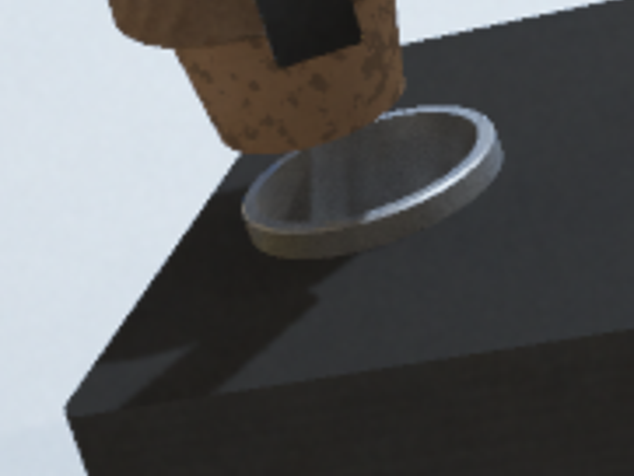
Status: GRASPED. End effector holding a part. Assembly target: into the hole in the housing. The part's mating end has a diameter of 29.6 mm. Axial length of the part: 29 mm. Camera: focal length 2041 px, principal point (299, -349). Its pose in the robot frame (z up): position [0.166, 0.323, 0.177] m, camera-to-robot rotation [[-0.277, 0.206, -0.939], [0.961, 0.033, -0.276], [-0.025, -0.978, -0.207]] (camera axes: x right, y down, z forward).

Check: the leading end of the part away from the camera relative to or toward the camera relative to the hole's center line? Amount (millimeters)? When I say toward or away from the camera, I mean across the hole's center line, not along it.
away, 1 mm

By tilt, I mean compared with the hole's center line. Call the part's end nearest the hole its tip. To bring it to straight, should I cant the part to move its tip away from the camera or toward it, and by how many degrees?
Tip toward the camera, 3°

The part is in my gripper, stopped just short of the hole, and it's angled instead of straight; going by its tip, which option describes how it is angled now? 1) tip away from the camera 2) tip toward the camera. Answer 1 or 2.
1

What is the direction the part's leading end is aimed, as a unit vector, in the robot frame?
[-0.04, 0.25, -0.97]

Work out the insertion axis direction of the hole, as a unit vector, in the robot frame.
[0.00, 0.30, -0.95]

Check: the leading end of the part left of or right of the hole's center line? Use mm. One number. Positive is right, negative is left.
-4

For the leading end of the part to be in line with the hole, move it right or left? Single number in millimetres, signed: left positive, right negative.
-4
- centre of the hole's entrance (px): (366, 165)
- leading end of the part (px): (311, 107)
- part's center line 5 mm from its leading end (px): (301, 71)
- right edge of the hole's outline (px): (476, 126)
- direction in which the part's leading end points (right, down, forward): [0.28, 0.95, 0.17]
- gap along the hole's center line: 9 mm
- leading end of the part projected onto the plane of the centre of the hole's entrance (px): (334, 174)
